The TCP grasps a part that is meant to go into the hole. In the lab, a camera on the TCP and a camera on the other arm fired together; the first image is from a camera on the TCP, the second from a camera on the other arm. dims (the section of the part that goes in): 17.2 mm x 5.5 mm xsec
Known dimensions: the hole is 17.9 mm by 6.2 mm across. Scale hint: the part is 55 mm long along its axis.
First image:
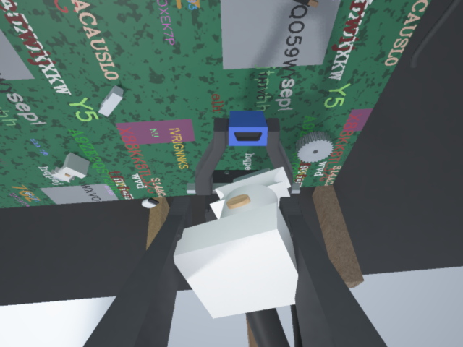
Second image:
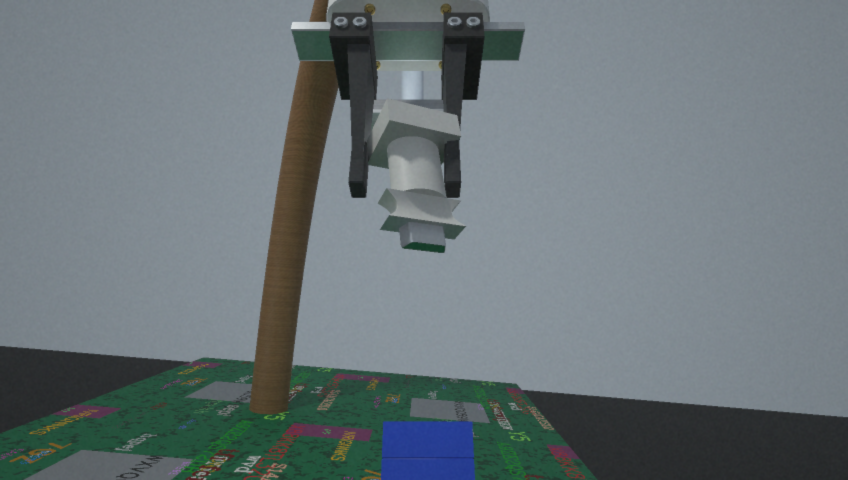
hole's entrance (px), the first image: (248, 136)
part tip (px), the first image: (253, 178)
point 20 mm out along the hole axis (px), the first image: (249, 149)
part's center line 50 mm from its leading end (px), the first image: (242, 264)
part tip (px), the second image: (426, 247)
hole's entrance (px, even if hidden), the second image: (427, 425)
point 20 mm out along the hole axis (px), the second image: (427, 356)
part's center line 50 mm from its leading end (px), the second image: (411, 140)
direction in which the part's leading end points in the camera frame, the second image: [0.11, 0.85, -0.51]
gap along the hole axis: 60.4 mm
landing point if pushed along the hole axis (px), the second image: (426, 428)
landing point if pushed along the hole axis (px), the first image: (247, 130)

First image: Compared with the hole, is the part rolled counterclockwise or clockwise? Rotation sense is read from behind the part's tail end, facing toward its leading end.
counterclockwise

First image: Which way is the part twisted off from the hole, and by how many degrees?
Counterclockwise, 24°

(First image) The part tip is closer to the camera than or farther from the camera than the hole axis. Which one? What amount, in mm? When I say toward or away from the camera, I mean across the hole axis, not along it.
closer, 3.8 mm

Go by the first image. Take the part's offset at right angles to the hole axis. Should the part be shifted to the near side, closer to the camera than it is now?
No

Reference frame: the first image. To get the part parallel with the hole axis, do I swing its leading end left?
yes

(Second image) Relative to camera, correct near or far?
Near

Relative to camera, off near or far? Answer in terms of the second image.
Far
